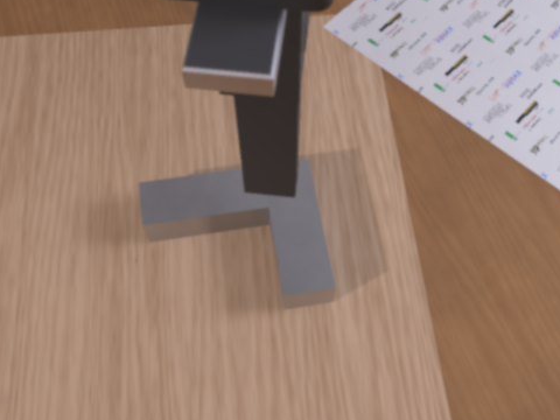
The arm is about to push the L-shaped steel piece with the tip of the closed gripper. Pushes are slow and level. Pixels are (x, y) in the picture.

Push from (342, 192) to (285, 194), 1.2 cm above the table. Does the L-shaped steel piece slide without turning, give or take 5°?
No
